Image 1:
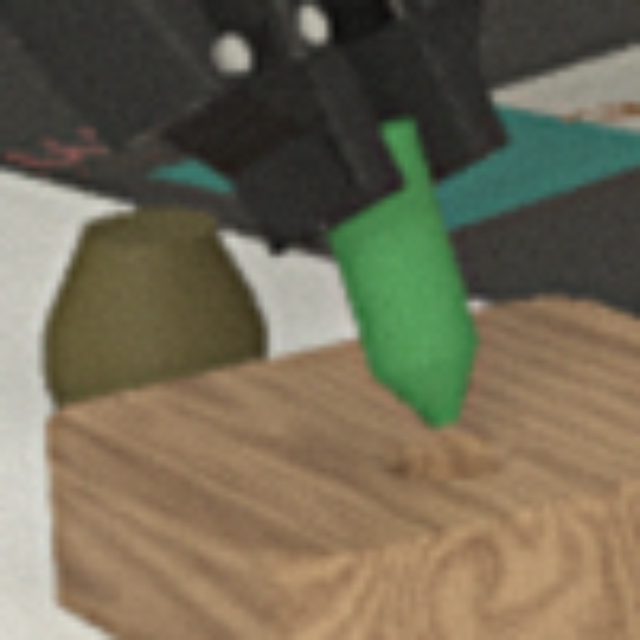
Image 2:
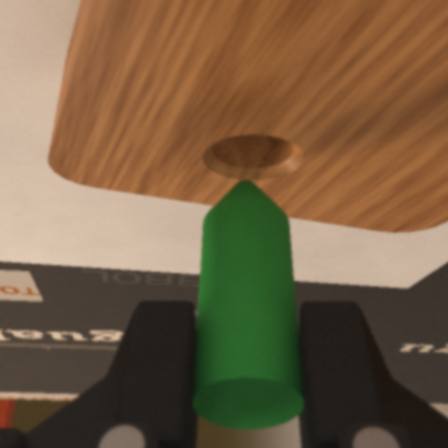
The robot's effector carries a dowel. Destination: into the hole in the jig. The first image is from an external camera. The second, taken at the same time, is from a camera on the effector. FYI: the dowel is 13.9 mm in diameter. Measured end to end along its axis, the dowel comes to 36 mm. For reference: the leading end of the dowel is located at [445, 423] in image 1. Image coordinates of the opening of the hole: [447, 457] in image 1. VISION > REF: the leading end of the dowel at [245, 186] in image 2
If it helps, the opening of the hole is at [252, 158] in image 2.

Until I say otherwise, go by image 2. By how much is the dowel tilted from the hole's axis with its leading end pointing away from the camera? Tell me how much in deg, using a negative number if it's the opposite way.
18

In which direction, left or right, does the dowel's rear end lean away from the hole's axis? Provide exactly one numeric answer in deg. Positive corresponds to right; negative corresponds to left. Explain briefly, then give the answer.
Leading end at [245, 186]
30 mm back along its center line: [247, 357]
If it were straight, that would be at [247, 380]
The difference has a component of 1.0 px right
At about 7.26 px/mm, that's 1.0 / 7.26 = 0.1 mm
Its rear end leans asin(0.1 / 30) = 0° that way
=> 0

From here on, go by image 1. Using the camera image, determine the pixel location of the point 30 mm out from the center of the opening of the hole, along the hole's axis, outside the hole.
[434, 216]

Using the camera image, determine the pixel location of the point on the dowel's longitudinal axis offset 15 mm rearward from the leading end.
[408, 303]

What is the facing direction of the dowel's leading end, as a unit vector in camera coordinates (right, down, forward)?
[0.30, 0.95, -0.07]

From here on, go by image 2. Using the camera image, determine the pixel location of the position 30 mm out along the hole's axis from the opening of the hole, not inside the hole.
[255, 344]

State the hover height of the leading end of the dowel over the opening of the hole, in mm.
4.8

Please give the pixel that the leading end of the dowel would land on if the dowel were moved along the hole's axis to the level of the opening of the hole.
[245, 161]

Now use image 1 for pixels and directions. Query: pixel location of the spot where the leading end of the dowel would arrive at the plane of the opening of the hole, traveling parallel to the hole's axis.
[447, 462]

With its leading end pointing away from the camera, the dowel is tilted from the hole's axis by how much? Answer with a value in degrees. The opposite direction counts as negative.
-11

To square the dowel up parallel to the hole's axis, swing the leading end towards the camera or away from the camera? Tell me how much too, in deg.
11° away

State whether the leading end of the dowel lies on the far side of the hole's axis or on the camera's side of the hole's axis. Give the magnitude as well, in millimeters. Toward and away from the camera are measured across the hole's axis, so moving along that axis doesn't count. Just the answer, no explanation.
1.6 mm to the camera's side
